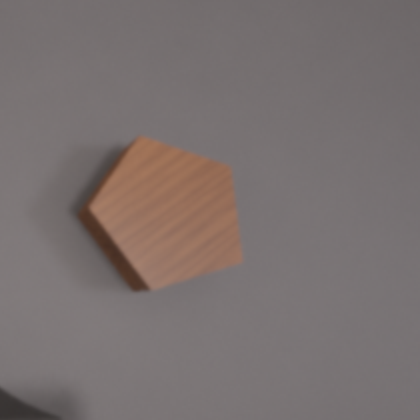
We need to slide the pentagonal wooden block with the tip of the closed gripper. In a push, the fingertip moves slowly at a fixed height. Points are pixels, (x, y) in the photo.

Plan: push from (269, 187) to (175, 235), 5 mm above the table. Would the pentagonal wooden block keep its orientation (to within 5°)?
No.
